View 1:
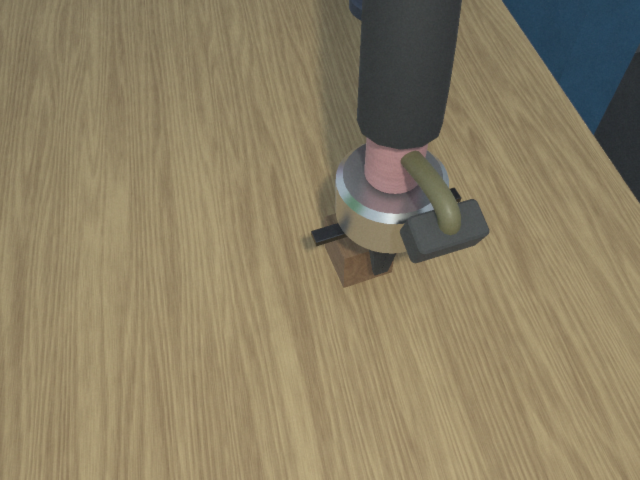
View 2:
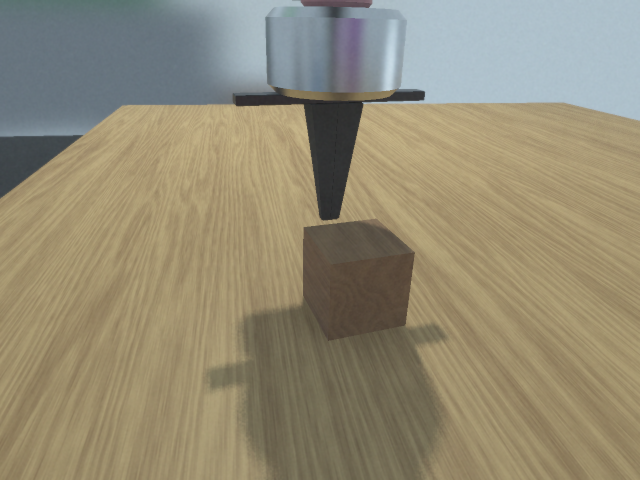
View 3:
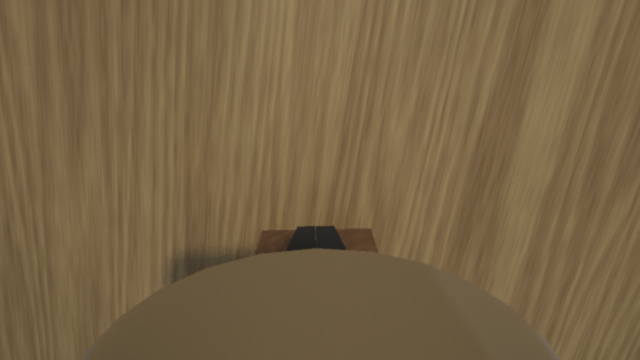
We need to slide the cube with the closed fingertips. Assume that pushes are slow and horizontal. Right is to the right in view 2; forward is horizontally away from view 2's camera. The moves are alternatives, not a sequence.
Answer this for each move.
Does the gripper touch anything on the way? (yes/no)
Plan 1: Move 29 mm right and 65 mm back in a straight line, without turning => yes
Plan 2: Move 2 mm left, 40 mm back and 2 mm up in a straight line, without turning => yes
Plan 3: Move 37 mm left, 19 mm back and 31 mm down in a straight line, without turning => no
